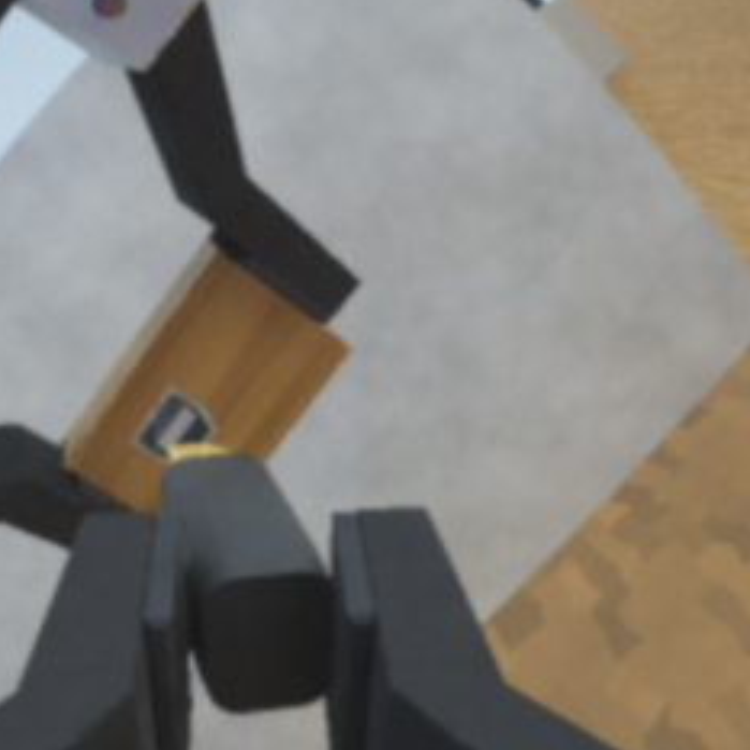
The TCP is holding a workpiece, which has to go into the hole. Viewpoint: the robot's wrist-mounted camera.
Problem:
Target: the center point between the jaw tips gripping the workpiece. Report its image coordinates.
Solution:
(257, 611)
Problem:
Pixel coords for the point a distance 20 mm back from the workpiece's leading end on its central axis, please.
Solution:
(228, 541)
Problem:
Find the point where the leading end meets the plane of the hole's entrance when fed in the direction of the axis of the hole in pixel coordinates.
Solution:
(183, 419)
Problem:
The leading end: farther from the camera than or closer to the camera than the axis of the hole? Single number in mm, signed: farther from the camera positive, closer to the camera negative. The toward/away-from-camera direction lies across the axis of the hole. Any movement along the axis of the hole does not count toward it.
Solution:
-1
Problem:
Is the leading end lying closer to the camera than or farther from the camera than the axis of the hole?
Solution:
Closer
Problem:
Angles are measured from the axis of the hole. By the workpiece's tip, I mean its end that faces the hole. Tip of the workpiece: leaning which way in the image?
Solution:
Left
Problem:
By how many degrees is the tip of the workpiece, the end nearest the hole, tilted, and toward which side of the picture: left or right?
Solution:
2° to the left
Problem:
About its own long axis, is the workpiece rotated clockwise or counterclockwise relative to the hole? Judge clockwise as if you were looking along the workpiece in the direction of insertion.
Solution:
Counterclockwise
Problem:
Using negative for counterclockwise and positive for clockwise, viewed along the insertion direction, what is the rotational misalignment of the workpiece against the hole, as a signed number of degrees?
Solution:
-39°
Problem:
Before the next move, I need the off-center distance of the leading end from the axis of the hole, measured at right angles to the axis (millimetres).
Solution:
2
